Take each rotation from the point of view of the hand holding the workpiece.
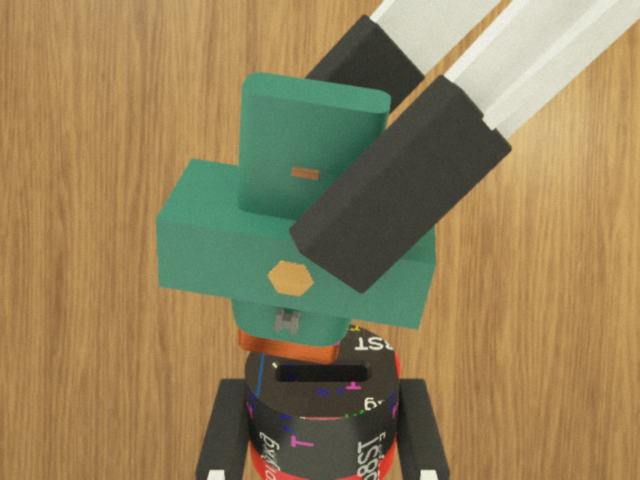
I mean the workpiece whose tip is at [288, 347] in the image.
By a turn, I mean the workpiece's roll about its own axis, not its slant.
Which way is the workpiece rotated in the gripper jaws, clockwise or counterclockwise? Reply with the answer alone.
clockwise
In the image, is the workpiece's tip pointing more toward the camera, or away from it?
away
